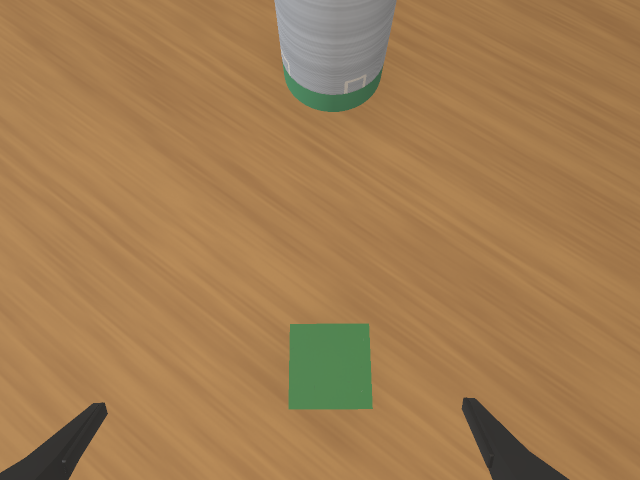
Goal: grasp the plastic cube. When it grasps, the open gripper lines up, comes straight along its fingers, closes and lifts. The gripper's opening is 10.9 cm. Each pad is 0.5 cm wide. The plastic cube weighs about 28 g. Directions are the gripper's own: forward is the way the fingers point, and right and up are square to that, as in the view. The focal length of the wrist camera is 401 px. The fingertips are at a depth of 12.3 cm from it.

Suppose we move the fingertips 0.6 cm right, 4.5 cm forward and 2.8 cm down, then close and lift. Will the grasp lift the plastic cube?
Yes.

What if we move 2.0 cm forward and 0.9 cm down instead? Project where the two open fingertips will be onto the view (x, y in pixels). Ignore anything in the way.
(139, 383) and (440, 379)

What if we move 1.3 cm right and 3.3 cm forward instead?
(181, 341) and (466, 337)

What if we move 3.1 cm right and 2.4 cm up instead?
(198, 341) and (581, 336)

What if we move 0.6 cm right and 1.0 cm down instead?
(131, 432) and (475, 427)

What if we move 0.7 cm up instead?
(101, 389) and (464, 384)

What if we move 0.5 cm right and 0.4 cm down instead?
(124, 417) and (475, 412)

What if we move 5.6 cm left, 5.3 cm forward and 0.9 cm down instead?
(41, 332) and (290, 328)
